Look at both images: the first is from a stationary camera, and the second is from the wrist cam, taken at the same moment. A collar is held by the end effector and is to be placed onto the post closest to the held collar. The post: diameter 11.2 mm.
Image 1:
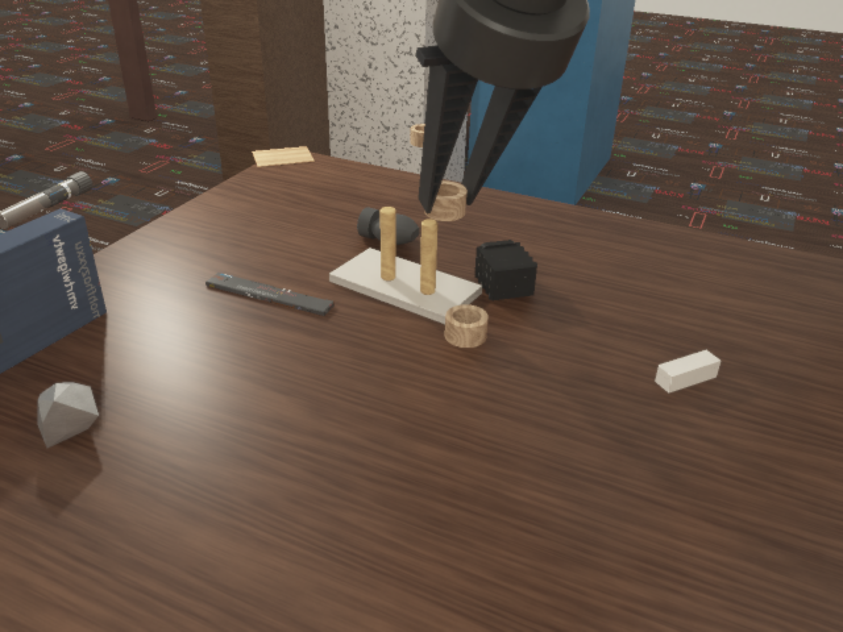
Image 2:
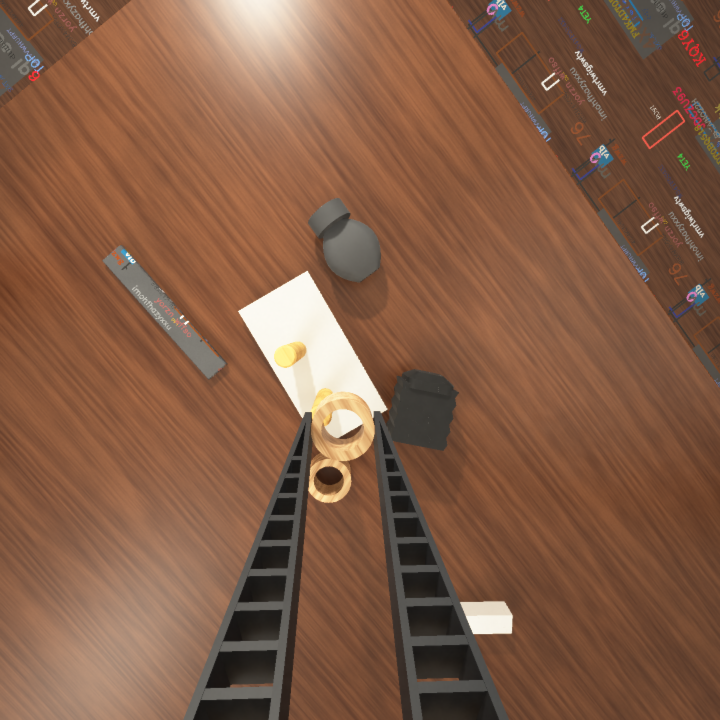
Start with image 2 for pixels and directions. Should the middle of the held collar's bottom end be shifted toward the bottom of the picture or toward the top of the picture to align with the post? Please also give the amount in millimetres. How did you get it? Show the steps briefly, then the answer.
Leading end at [343, 420], post at [320, 416]
Gap along the axis ≈ 5.6 mm
Pushed straight on, it lands at [343, 417]
Its miss has a component of 0.8 px toward the bottom of the picture
Scale that way ≈ 1.97 px/mm
Offset = 0.8 / 1.97 = 0.4 mm
So: up, 0.4 mm

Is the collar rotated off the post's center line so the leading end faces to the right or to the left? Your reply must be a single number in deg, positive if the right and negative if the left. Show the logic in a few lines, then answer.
Leading end at [343, 420]
10 mm back along its center line: [342, 426]
If it were straight, that would be at [343, 425]
The difference has a component of 0.3 px to the left
At about 2.18 px/mm, that's 0.3 / 2.18 = 0.1 mm
Its back end leans asin(0.1 / 10) = 1° that way, so its leading end points to the right
So: 1
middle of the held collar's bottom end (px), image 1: [444, 211]
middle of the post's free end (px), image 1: [429, 222]
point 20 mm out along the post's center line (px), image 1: [430, 194]
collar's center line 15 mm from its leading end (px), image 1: [445, 191]
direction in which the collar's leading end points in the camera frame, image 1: [-0.02, 0.82, 0.58]
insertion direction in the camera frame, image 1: [-0.02, 0.84, 0.54]
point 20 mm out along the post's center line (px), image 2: [318, 427]
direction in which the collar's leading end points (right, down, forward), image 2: [-0.01, -0.11, 0.99]
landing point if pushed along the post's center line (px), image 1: [444, 219]

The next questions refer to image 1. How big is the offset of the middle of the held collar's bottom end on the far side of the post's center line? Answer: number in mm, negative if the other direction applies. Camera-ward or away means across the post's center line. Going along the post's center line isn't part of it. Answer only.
5.0
